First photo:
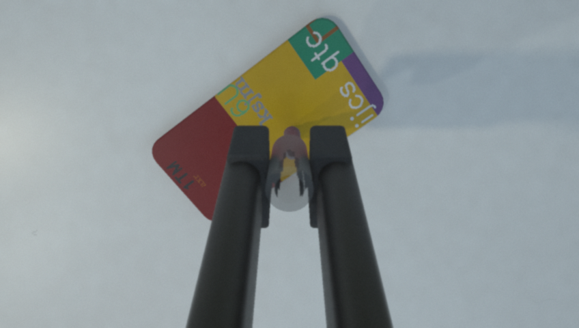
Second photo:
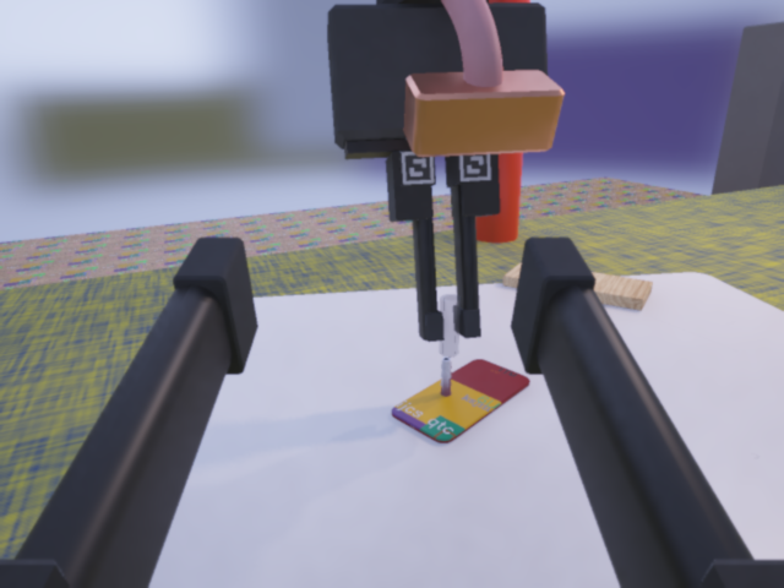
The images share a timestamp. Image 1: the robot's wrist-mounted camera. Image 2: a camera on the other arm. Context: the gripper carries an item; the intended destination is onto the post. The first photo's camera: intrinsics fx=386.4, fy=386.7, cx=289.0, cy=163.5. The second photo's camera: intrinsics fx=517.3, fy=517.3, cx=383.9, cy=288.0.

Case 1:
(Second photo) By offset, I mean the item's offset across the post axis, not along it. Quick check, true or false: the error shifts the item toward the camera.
True
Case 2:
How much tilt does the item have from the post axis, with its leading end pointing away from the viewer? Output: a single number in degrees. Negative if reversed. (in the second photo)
+2
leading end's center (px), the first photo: (289, 151)
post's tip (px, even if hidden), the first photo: (292, 152)
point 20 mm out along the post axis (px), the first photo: (292, 175)
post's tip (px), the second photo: (446, 359)
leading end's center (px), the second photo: (448, 352)
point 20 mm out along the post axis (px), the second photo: (446, 325)
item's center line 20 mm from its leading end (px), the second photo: (450, 318)
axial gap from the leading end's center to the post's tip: 4.6 mm
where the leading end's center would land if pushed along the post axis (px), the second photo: (448, 360)
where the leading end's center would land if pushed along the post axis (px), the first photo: (289, 146)
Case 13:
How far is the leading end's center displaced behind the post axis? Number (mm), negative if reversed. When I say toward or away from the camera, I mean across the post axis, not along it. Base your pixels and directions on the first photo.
-1.7
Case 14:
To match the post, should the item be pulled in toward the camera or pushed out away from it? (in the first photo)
Pushed out
